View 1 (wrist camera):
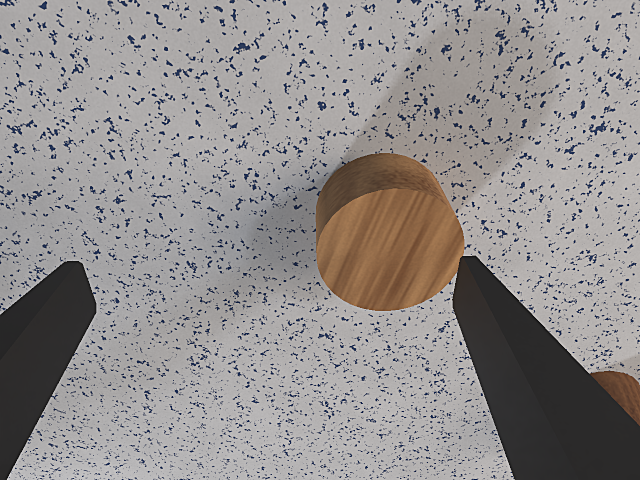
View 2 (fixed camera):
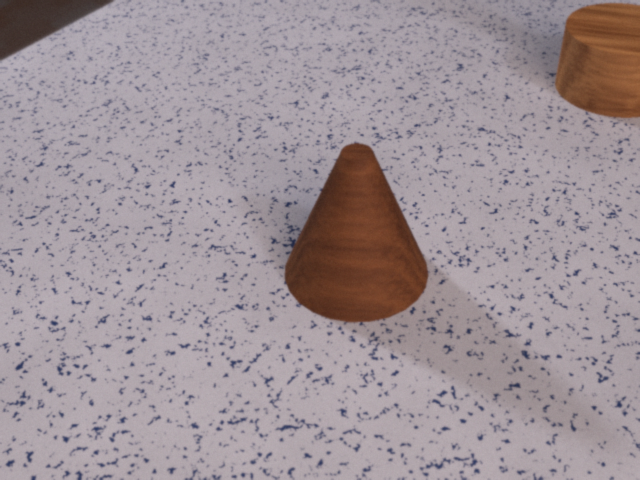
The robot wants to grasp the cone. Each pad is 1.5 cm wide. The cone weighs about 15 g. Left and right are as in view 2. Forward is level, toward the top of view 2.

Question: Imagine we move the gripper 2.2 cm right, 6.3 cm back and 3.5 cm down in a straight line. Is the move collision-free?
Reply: Yes
